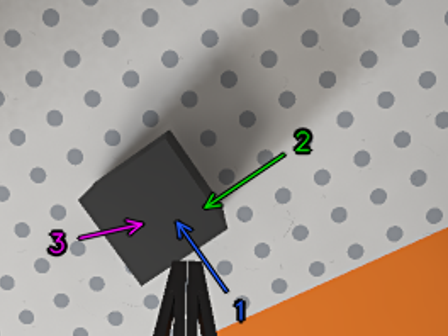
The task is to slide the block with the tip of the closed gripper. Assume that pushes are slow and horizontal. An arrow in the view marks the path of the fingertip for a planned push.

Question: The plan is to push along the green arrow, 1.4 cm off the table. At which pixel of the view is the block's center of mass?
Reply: (156, 202)

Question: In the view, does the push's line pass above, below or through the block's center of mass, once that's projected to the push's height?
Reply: Below it

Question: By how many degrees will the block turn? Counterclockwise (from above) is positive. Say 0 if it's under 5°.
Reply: -26
